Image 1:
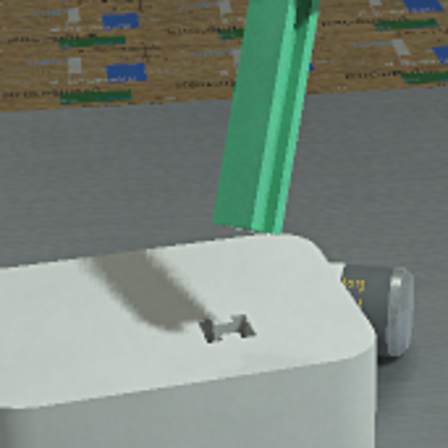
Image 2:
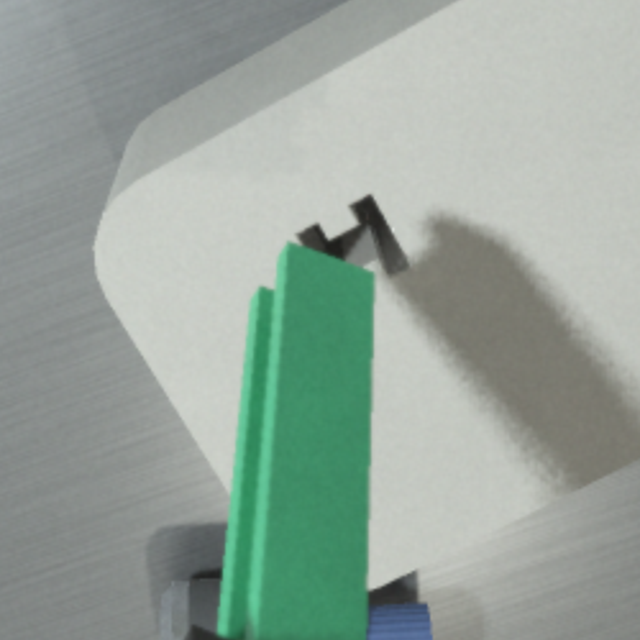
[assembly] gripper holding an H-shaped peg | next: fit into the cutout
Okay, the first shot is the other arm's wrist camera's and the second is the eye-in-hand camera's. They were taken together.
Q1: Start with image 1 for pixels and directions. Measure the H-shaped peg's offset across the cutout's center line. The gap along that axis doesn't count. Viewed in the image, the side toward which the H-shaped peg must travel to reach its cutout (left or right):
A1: Left
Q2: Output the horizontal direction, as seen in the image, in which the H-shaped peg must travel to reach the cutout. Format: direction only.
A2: left
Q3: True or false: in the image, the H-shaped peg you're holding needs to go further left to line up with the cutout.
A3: True
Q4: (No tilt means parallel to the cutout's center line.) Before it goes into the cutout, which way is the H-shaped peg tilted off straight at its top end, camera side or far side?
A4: Far side
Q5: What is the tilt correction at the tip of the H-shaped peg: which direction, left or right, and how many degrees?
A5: Right, 12°
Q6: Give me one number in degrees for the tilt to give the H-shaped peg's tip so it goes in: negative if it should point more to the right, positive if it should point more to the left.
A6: -12°
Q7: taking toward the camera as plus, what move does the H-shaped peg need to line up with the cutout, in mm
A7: -5 mm
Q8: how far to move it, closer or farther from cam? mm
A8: farther, 5 mm
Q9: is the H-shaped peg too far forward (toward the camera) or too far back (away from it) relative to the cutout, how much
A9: too far forward, 5 mm
